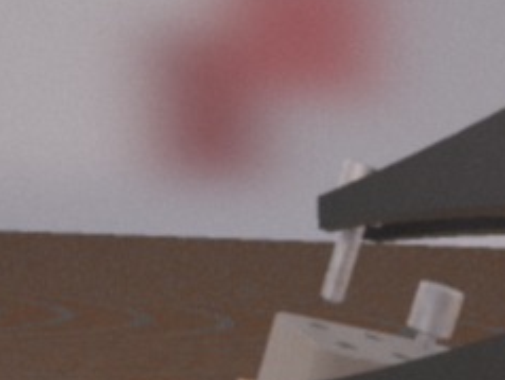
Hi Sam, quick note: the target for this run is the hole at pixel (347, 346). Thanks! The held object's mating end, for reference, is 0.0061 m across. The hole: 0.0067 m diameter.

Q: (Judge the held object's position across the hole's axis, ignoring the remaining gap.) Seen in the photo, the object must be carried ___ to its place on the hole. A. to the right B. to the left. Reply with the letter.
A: A
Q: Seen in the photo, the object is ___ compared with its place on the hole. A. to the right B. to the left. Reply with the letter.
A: B
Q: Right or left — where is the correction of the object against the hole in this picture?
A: Right
